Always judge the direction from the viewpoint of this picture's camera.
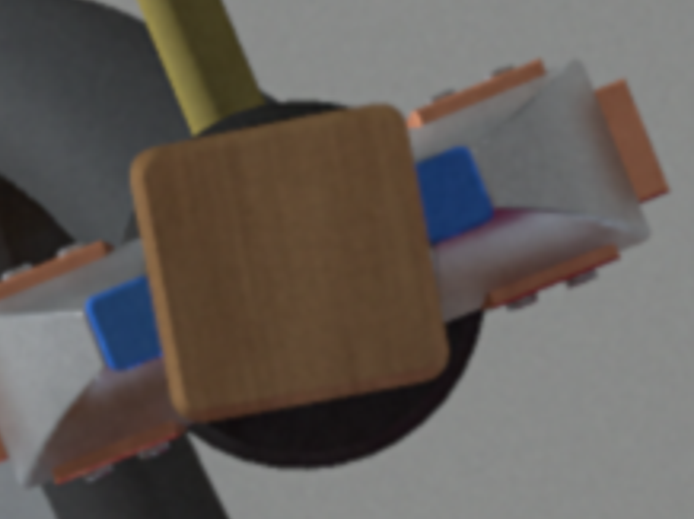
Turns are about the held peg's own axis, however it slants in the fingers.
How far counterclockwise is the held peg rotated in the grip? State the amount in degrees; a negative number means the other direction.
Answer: -11.4

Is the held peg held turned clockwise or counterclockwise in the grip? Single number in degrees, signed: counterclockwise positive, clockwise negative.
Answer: -11.4
